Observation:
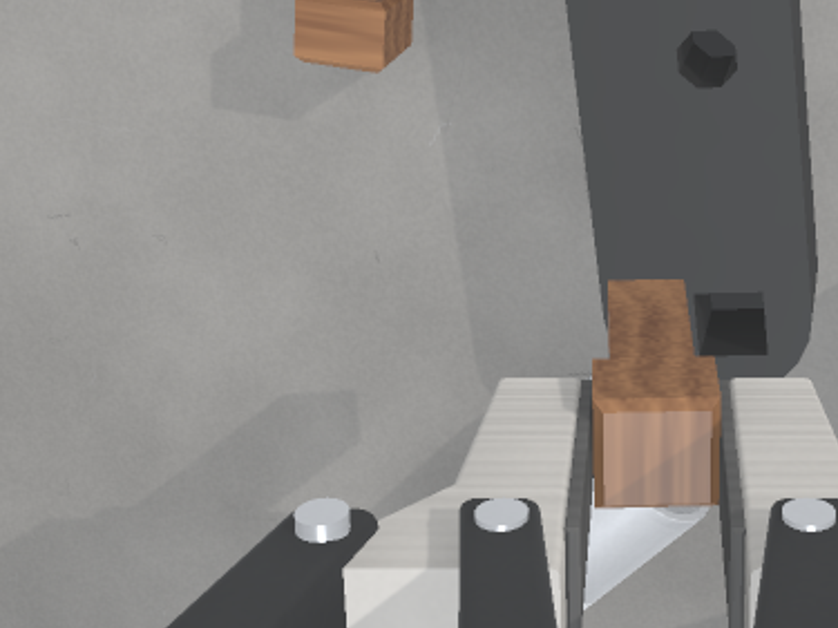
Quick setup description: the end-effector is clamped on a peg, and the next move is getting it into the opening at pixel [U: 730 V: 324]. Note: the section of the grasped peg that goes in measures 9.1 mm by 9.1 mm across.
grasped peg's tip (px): (645, 312)
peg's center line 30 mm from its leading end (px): (656, 450)
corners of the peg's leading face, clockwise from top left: (607, 279), (683, 278), (683, 345), (608, 347)
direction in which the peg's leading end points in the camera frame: [-0.04, -0.34, 0.94]
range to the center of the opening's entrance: 20.1 cm
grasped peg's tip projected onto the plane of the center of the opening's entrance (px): (673, 237)
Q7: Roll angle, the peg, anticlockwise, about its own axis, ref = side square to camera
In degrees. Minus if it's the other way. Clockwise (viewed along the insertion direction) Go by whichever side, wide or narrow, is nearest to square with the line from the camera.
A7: -4
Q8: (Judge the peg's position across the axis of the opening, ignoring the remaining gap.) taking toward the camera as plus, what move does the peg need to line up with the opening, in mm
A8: -10.1 mm
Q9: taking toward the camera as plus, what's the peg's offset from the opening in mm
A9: +10.1 mm
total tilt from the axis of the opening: 11 degrees
